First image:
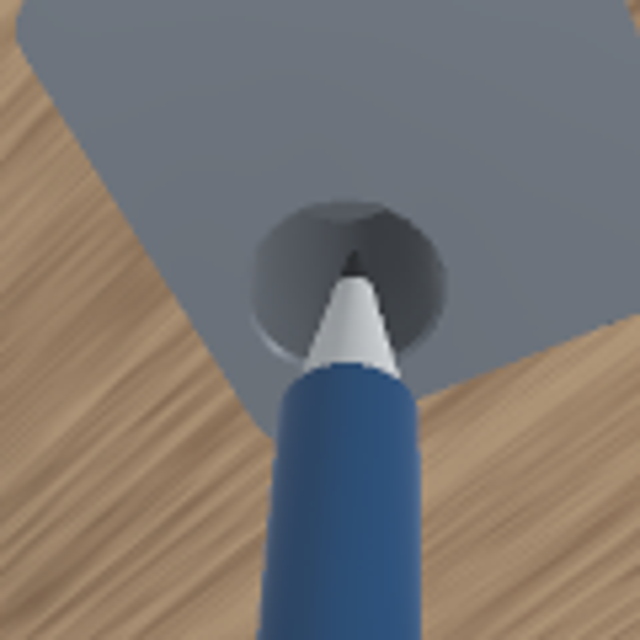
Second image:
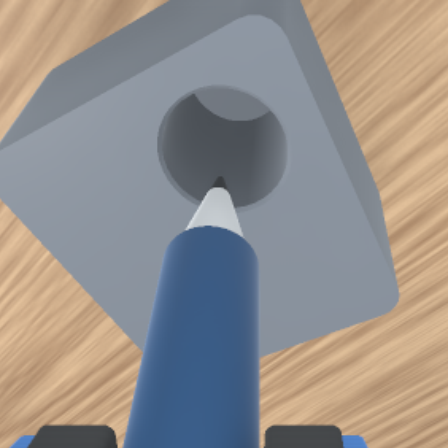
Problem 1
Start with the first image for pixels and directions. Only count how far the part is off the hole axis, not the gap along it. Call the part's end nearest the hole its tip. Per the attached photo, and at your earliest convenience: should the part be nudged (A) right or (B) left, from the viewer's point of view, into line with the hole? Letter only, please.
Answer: B

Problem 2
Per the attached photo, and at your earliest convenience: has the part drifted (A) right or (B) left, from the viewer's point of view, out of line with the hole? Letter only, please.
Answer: A

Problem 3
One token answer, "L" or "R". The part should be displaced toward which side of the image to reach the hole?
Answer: L

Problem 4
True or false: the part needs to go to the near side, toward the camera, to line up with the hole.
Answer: False

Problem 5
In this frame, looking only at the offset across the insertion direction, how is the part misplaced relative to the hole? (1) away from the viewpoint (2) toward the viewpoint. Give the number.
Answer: 2

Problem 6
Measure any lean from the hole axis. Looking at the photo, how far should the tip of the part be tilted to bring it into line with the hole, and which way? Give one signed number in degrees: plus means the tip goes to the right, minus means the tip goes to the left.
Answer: -2.2°

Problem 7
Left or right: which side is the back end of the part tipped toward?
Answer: Left

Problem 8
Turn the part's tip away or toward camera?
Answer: away
